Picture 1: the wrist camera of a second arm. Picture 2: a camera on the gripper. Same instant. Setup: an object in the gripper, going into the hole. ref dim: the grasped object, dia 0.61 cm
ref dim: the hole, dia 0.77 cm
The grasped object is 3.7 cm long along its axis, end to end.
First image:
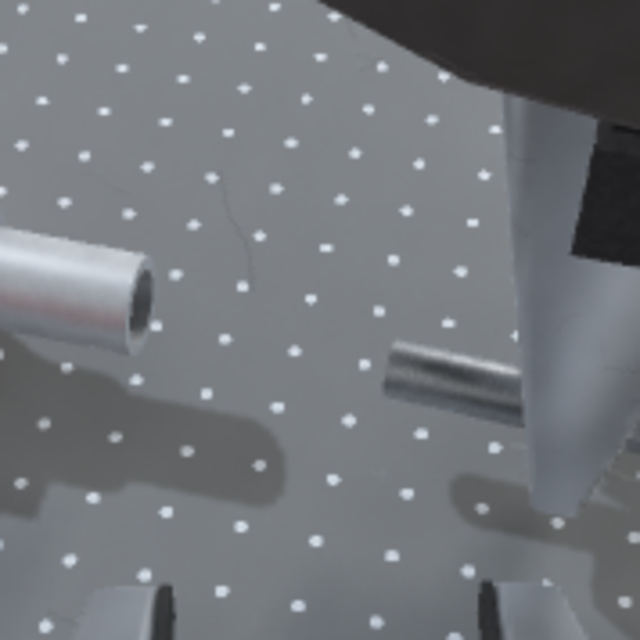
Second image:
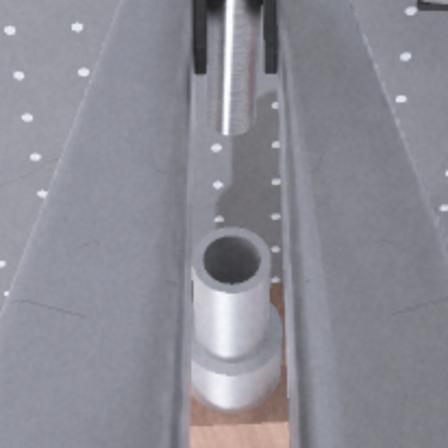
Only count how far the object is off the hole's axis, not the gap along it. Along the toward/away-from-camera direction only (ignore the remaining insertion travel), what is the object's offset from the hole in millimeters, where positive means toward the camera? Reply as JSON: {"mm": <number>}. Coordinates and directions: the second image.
{"mm": -2.1}

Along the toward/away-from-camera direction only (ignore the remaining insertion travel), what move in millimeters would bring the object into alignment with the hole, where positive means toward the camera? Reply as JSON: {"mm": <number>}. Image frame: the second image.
{"mm": 2.1}

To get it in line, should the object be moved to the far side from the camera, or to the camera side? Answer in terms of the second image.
To the camera side, 2.1 mm.
